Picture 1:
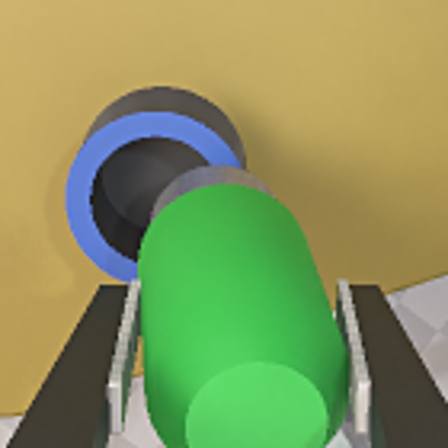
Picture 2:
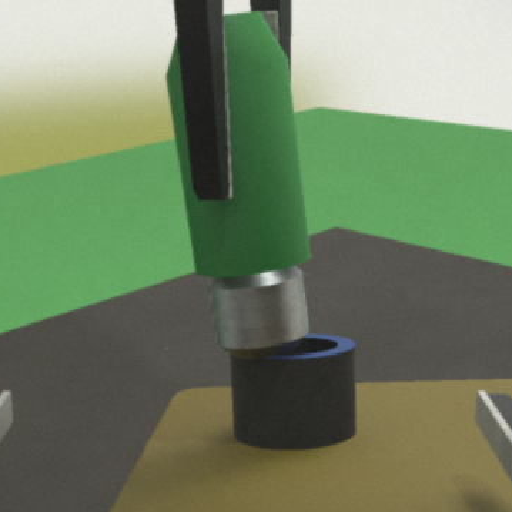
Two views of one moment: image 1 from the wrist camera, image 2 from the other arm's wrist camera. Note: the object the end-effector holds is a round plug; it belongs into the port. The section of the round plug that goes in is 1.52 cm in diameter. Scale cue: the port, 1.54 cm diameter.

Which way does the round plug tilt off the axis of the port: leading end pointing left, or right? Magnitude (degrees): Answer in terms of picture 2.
Right, 5°
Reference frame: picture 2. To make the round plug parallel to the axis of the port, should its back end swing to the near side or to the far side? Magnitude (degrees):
Far side, 3°
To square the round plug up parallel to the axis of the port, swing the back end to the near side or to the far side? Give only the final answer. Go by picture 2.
Far side
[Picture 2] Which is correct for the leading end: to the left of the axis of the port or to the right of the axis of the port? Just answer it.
Left
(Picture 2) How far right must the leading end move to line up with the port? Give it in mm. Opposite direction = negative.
5
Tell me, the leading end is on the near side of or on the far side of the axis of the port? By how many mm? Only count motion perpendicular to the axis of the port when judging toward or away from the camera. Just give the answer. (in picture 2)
Near side, 5 mm
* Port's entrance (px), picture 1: (156, 202)
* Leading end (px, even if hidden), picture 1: (215, 221)
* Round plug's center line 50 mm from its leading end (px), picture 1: (256, 423)
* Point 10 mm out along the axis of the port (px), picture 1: (151, 226)
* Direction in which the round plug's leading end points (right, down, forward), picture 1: [-0.08, -0.41, 0.91]
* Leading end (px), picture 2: (264, 349)
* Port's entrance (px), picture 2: (291, 346)
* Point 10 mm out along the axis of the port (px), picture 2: (289, 286)
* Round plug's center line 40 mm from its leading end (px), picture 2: (229, 92)
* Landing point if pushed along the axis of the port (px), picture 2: (264, 353)
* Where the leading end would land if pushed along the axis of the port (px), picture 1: (215, 220)
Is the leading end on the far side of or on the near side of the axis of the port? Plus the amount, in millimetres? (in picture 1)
Far side, 1 mm
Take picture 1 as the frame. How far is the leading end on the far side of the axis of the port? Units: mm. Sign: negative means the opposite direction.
1
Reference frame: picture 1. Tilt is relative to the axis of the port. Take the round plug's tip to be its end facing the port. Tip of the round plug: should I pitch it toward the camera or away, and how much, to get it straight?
Away, 3°
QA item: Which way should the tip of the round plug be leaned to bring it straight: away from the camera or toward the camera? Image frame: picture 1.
The tip should be leaned 3° away from the camera.
